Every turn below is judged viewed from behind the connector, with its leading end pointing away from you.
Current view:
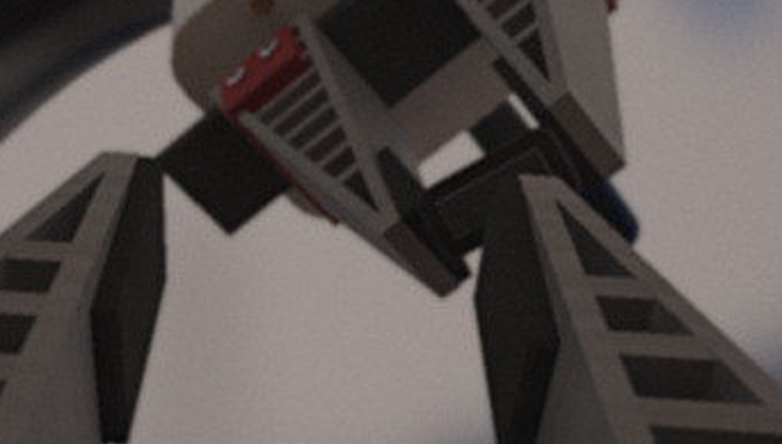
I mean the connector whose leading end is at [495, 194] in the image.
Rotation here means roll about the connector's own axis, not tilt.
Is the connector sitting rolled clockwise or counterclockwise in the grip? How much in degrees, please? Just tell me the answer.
counterclockwise, 7.9°
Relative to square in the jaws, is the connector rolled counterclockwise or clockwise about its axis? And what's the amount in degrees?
counterclockwise, 7.9°
